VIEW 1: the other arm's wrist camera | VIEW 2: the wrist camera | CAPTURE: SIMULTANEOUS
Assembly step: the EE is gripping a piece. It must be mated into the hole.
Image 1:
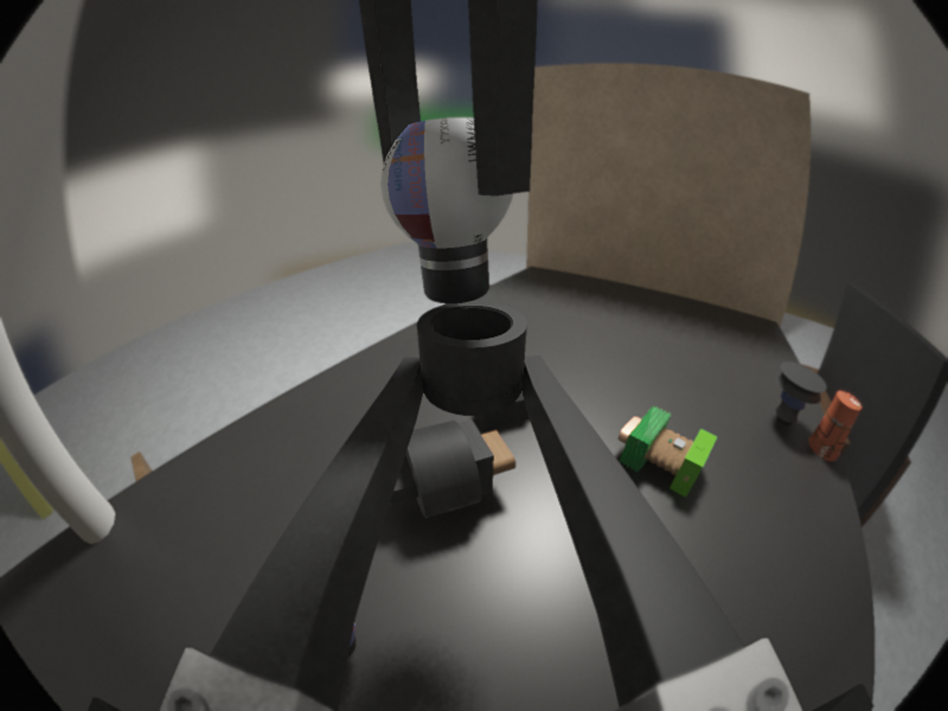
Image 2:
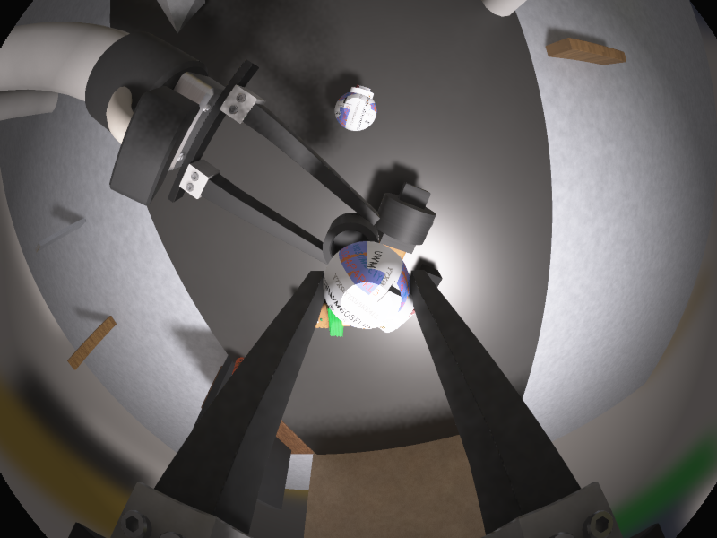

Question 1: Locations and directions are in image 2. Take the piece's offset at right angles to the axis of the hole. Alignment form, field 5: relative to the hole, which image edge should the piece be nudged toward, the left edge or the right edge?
Left edge

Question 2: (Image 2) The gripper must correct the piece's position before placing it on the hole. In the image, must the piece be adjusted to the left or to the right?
To the left

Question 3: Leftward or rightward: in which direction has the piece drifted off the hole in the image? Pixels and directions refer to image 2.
Rightward

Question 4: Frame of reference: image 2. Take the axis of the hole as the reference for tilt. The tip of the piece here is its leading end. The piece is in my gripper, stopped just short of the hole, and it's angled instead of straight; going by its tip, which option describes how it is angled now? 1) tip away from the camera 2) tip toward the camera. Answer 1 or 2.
1

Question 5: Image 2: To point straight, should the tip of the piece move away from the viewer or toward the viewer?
toward

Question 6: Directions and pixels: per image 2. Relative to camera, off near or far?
Far

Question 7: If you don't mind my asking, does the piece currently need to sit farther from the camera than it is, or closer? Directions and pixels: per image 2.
closer

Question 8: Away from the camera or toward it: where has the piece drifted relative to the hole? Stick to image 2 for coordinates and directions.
Away from it
